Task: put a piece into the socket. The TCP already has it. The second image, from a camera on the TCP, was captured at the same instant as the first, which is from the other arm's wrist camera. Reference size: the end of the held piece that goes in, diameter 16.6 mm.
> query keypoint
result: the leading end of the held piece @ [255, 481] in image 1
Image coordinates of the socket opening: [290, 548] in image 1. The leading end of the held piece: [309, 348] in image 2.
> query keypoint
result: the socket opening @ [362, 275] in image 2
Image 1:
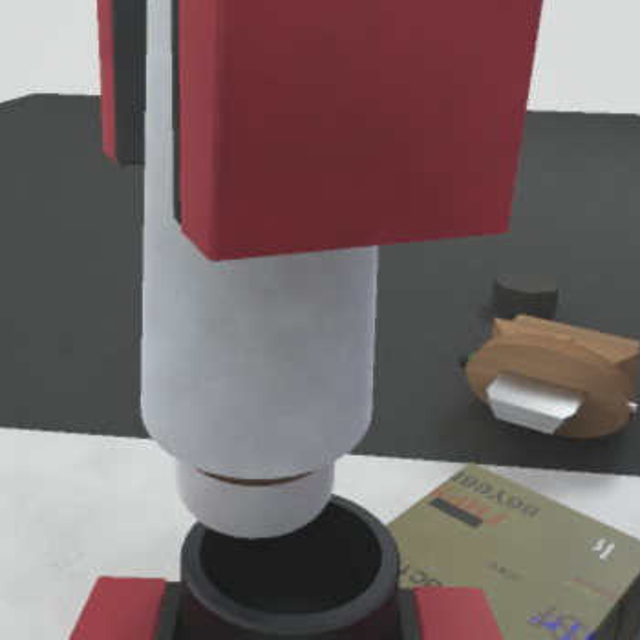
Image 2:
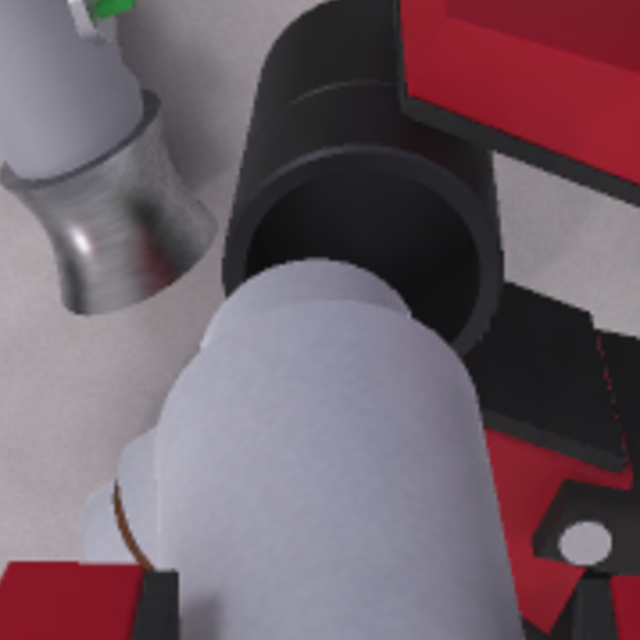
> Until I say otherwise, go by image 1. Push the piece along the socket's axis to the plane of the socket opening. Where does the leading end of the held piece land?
[254, 531]

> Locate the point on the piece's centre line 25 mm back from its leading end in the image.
[261, 267]

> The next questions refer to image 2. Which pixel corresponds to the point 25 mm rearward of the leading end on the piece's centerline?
[339, 605]

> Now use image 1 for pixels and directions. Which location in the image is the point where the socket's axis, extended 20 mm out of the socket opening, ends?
[295, 370]

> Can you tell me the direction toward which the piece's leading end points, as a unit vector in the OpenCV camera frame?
[-0.04, 0.93, 0.37]

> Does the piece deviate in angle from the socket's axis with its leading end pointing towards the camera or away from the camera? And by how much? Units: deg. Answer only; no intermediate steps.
Away, 8°

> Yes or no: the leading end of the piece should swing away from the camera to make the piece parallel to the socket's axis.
No

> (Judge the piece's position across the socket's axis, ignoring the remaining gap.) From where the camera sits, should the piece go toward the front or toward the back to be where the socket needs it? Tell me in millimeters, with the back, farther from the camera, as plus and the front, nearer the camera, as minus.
-2.7 mm

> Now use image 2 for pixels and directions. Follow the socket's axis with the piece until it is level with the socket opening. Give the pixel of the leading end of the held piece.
[314, 303]

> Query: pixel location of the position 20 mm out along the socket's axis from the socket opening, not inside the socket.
[354, 441]
